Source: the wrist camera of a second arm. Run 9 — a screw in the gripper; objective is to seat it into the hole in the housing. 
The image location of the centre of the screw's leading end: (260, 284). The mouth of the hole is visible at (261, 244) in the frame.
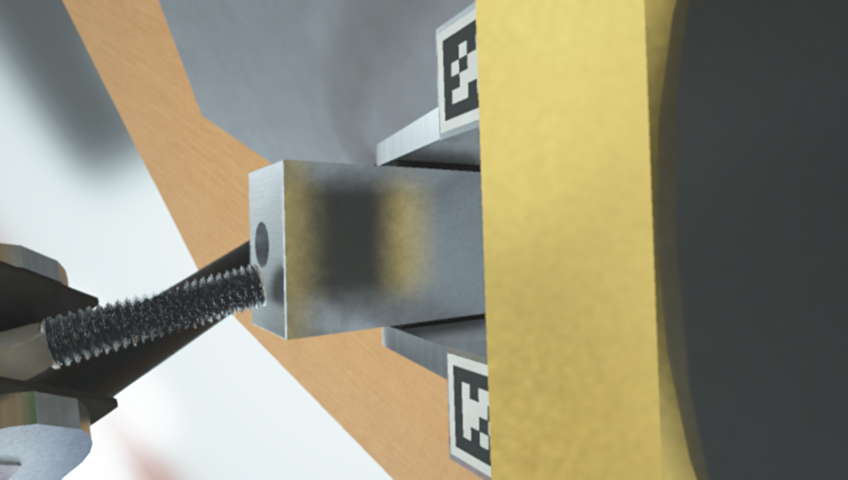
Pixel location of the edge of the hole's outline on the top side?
(260, 221)
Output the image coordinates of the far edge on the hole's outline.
(255, 245)
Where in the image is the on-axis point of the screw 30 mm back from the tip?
(59, 340)
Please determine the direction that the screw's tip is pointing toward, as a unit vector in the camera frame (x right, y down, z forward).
[0.86, -0.24, 0.46]
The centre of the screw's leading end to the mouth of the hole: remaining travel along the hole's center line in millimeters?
2 mm
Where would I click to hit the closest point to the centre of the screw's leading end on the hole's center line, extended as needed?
(252, 244)
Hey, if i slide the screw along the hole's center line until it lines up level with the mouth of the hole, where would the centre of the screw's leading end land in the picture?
(270, 283)
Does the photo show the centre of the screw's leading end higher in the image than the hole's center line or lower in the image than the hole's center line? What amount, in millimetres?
Lower, 7 mm
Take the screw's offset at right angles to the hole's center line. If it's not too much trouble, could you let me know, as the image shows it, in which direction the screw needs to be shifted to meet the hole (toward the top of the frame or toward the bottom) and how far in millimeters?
Toward the top of the frame, 7 mm
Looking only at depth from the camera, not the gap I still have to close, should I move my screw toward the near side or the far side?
Toward the far side.
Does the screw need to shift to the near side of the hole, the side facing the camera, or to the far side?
far
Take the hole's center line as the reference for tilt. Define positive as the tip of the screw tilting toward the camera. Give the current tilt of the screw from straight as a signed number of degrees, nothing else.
7
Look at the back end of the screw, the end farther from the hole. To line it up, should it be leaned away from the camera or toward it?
Toward it
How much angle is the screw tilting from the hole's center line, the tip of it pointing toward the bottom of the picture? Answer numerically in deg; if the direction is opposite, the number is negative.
-12
